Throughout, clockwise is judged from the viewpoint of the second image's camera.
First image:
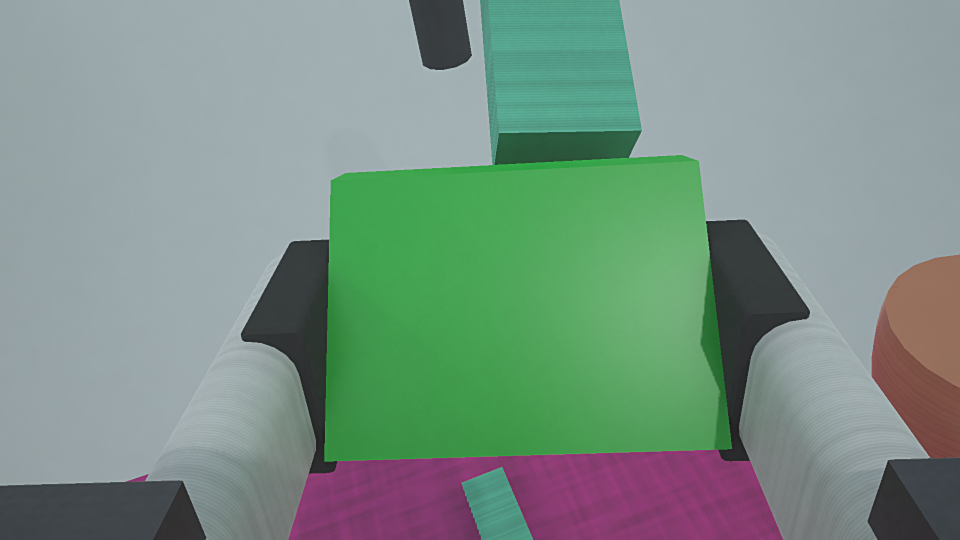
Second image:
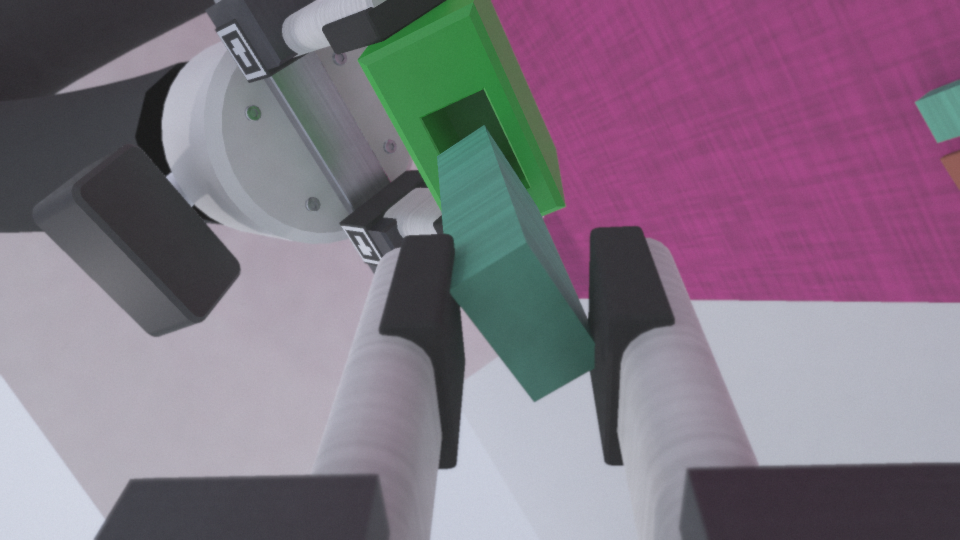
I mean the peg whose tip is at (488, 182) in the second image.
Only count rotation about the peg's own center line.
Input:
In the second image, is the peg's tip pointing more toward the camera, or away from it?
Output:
away
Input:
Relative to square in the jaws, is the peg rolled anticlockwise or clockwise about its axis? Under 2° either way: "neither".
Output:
anticlockwise
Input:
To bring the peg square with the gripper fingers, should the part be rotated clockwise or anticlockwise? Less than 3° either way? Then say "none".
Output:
clockwise
